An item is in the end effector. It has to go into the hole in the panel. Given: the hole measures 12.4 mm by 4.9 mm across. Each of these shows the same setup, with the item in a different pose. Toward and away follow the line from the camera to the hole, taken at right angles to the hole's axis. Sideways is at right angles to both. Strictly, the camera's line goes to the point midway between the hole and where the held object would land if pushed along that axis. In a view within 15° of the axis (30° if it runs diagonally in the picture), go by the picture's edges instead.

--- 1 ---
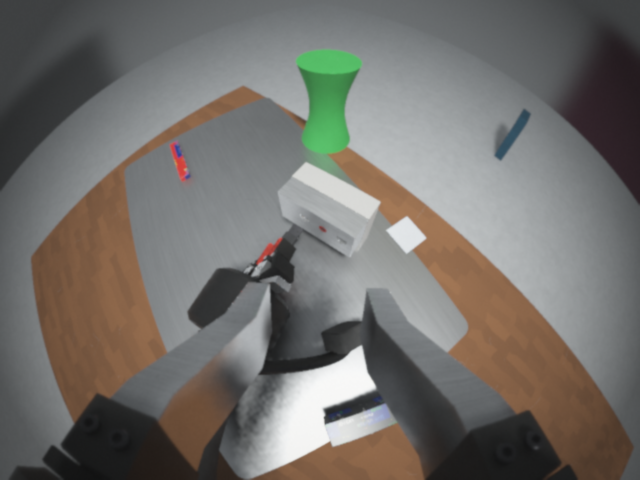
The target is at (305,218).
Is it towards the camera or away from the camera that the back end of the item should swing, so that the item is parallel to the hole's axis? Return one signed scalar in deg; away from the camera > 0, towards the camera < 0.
-2
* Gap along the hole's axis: 11.4 mm

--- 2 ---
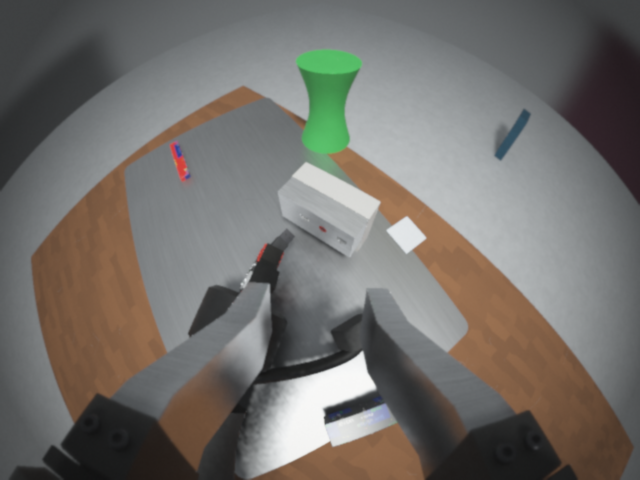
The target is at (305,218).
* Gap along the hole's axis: 22.8 mm

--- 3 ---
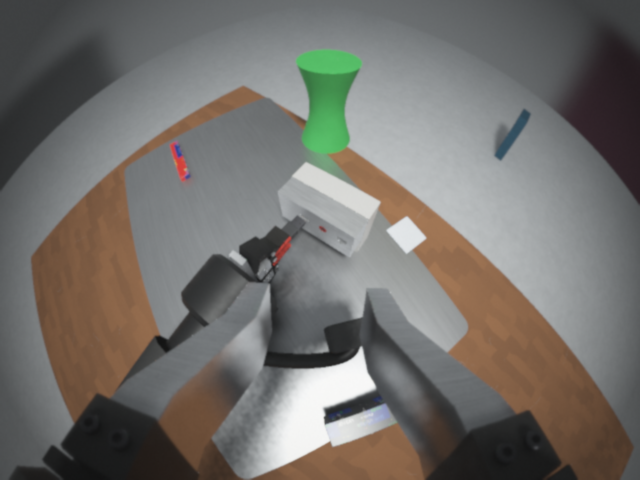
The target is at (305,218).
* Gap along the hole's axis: 4.8 mm

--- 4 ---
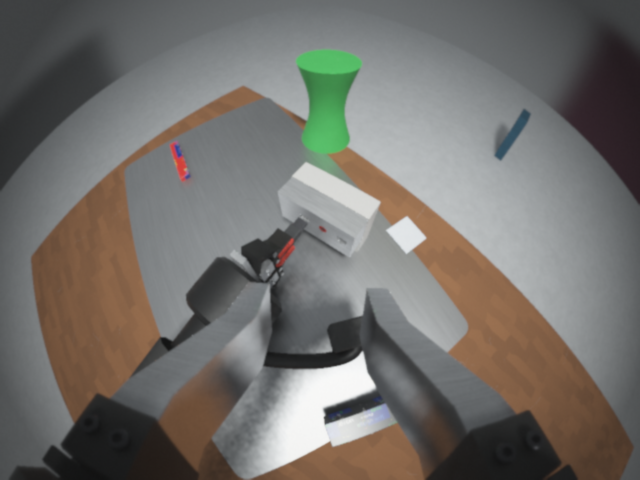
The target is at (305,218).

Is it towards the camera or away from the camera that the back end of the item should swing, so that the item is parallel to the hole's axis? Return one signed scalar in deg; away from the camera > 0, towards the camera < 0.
0
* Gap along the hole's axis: 3.5 mm

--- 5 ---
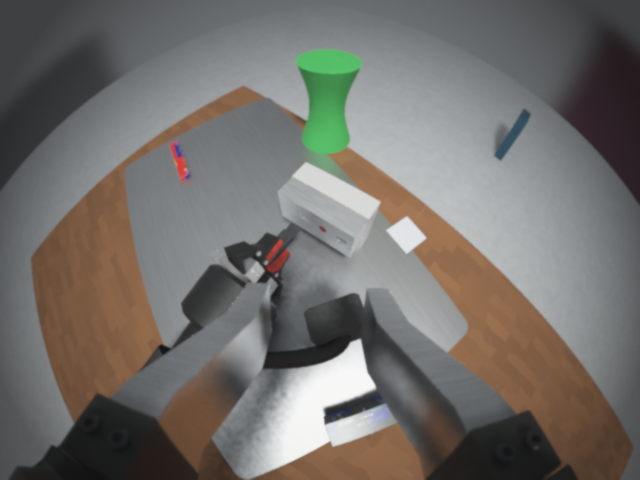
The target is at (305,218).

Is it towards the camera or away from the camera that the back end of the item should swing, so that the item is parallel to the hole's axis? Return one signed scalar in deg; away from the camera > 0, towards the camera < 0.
-1
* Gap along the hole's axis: 11.7 mm

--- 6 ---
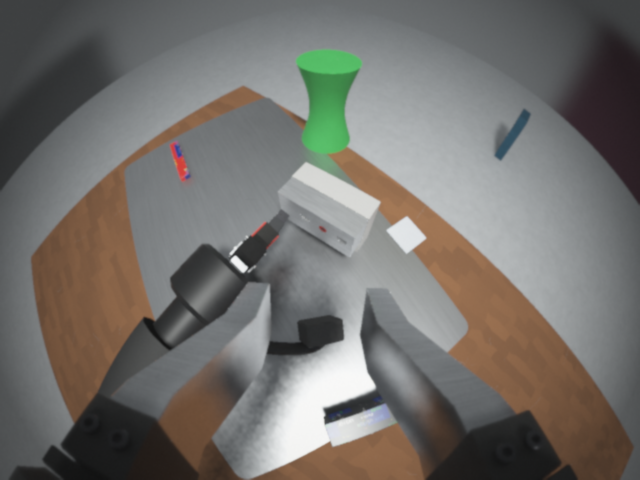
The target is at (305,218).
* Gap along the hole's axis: 4.9 mm

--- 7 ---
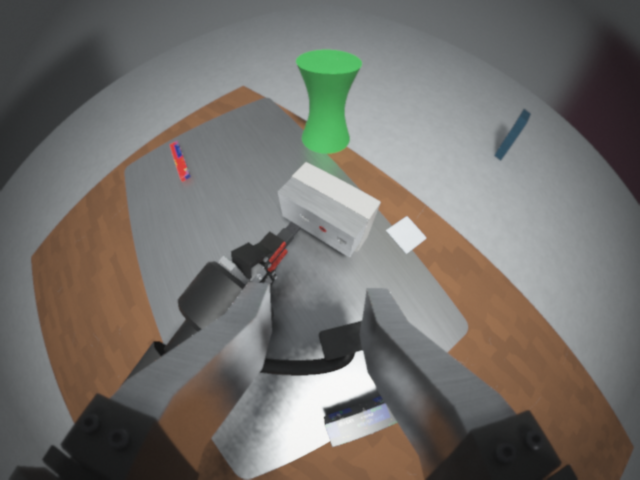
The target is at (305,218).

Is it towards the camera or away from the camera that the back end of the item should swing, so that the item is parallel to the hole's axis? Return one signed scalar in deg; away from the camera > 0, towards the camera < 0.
4
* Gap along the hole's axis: 12.0 mm

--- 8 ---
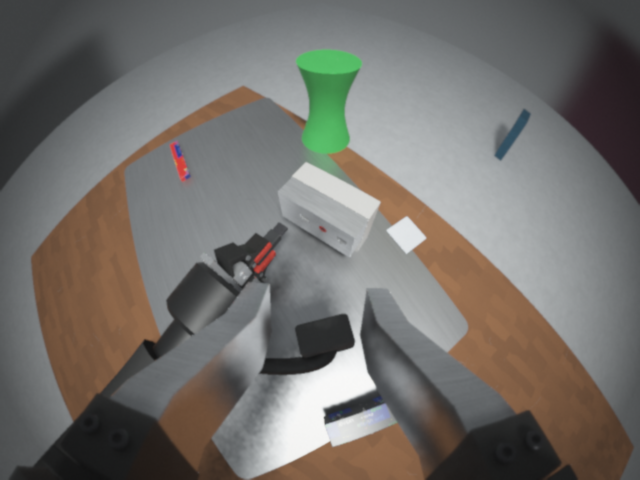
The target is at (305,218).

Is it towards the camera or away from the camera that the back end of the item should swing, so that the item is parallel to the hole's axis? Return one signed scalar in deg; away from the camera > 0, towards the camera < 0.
0
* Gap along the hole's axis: 20.2 mm
